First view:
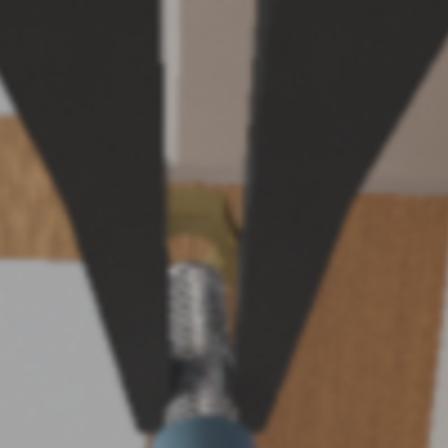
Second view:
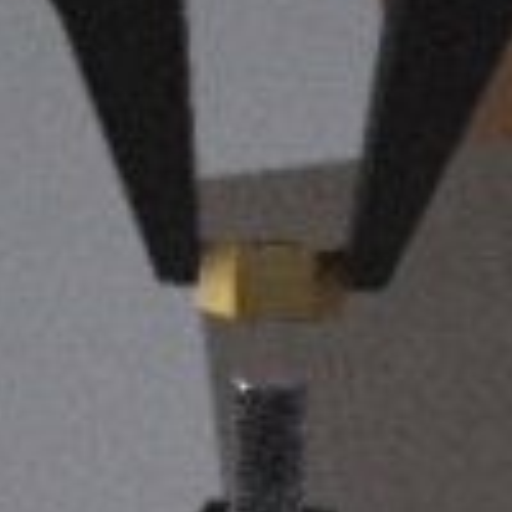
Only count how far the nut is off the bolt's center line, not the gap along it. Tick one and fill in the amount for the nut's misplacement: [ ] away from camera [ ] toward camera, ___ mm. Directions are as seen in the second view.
Away from camera, 2 mm
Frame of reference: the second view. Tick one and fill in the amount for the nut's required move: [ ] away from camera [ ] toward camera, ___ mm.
Toward camera, 2 mm
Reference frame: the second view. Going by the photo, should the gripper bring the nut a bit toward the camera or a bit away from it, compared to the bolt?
A bit toward the camera, 2 mm.
